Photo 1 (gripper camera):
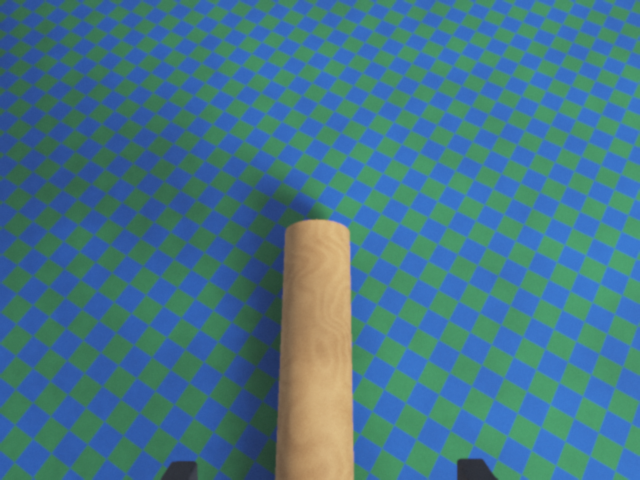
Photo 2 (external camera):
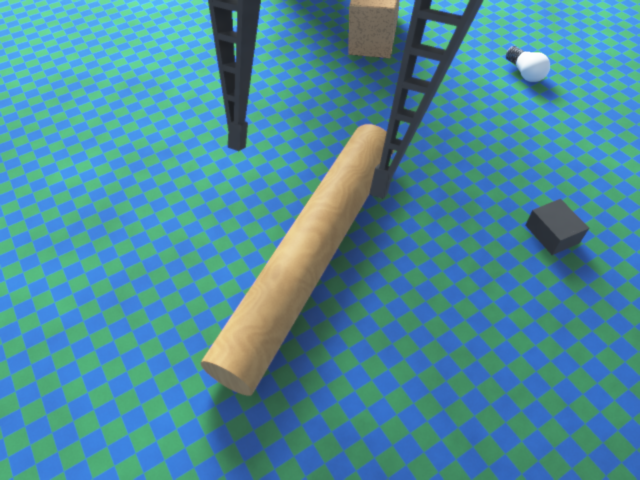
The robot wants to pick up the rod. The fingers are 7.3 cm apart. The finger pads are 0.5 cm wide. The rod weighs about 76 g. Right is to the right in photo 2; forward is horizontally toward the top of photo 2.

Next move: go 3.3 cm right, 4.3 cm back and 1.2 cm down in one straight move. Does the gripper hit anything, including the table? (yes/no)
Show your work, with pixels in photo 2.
Path of the gripper's tip: (304, 170) to (373, 251)
Height above the table: 6.7 cm to 5.5 cm
Nothing is in the way.
Answer: no
